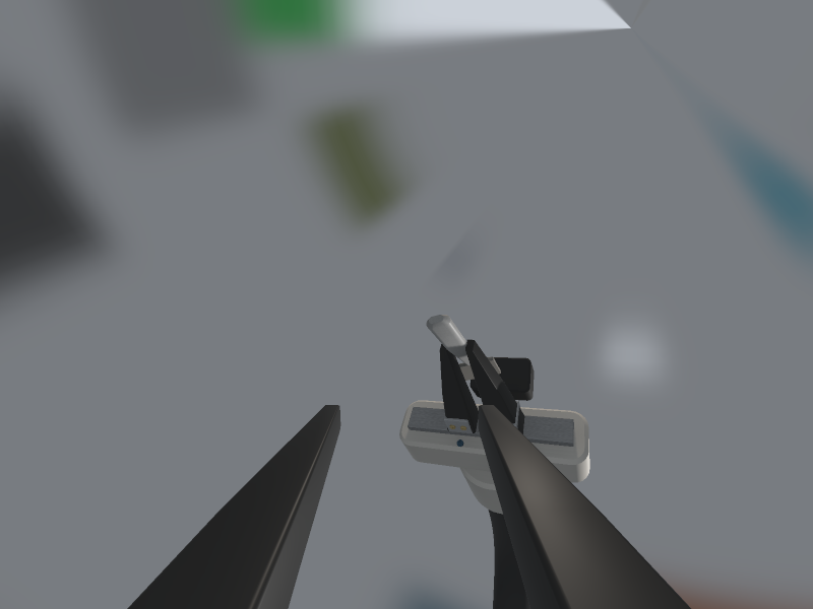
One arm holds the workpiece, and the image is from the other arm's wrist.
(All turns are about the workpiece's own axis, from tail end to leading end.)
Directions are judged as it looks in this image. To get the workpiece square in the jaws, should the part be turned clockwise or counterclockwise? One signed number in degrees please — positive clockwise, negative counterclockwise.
15
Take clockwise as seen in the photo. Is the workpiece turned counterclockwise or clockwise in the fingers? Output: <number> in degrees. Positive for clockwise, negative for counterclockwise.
-15
